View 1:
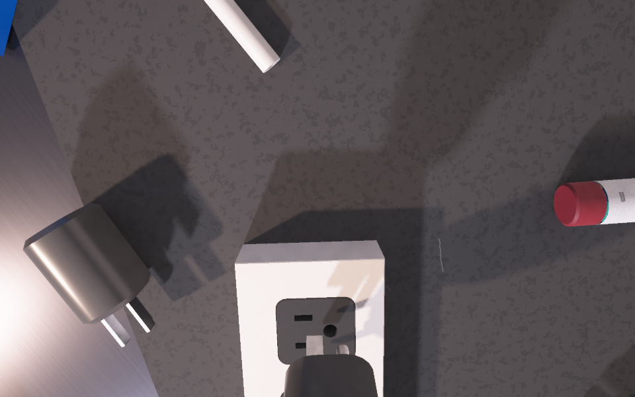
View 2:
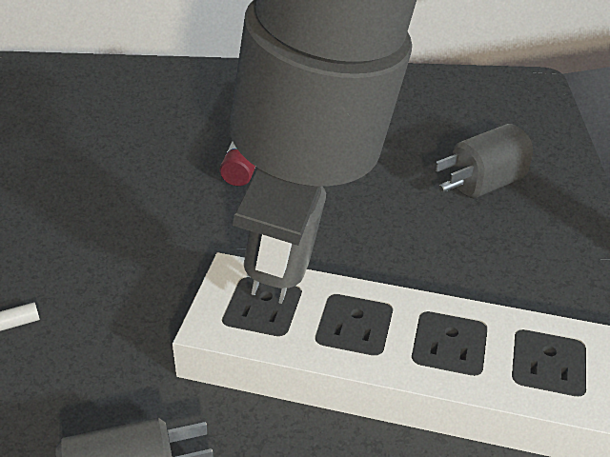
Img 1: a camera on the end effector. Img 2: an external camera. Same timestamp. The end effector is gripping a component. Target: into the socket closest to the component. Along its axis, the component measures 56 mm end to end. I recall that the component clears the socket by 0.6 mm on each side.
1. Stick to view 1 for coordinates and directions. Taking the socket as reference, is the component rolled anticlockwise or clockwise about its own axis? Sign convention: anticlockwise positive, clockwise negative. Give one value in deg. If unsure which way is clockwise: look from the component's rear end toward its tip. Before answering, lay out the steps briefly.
Across its tip, its midline runs from (307, 349) to (348, 348)
Matched to the socket, that would run from (307, 349) to (348, 348)
So it's rolled about 0°
Answer: 0
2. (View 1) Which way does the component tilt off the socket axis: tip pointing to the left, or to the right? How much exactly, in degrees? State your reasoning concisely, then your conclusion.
Tip at (327, 348)
20 mm back along its center line: (329, 388)
If it were straight, that would be at (330, 380)
The difference has a component of 0.6 px to the left
At about 2.81 px/mm, that's 0.6 / 2.81 = 0.2 mm
Its rear end leans asin(0.2 / 20) = 1° that way, so its tip points to the right
Answer: 1° right
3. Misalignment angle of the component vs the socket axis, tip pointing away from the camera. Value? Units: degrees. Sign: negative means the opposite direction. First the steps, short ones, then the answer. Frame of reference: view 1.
Tip at (327, 348)
20 mm back along its center line: (329, 388)
If it were straight, that would be at (330, 380)
The difference has a component of 7.8 px further from the camera
At about 2.46 px/mm, that's 7.8 / 2.46 = 3.2 mm
Its rear end leans asin(3.2 / 20) = 9° that way, so its tip points nearer to the camera
Answer: -9
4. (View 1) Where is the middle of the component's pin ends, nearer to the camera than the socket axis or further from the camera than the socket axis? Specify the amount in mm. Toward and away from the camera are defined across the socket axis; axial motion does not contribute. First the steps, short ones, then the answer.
View 1: tip at (327, 348), socket at (316, 331)
View 2: tip at (271, 286), socket at (262, 305)
Let g be the gap along the axis, d the offset away from view 1's camera, and s the offset to the right in view 1
s ≈ 4.3 mm
In view 1 it looks 6.8 mm out along the axis: 0.5 g + 0.86 d - 0.02 s = 6.8
In view 2 it looks 8.1 mm out along the axis: 0.69 g - 0.19 d + 0.7 s = 8.1
Solving: g = 8.3 mm, d = 3.2 mm
Answer: 3.2 mm further
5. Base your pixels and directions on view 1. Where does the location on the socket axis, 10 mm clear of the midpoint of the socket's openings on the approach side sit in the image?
(316, 344)
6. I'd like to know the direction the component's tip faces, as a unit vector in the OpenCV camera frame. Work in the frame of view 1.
[-0.02, -0.38, 0.92]
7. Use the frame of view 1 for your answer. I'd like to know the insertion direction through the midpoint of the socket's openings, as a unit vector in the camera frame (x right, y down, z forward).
[-0.02, -0.23, 0.97]
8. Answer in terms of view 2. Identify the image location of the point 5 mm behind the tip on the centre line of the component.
(273, 279)
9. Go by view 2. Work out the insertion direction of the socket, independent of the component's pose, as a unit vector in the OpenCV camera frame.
[-0.02, 0.75, 0.66]
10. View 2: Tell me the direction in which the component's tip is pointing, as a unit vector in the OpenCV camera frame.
[-0.18, 0.71, 0.68]
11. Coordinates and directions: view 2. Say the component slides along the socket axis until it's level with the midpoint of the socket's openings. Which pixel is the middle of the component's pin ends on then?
(271, 299)
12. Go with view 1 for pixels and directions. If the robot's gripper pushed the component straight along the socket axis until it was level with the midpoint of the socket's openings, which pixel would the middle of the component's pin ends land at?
(326, 337)
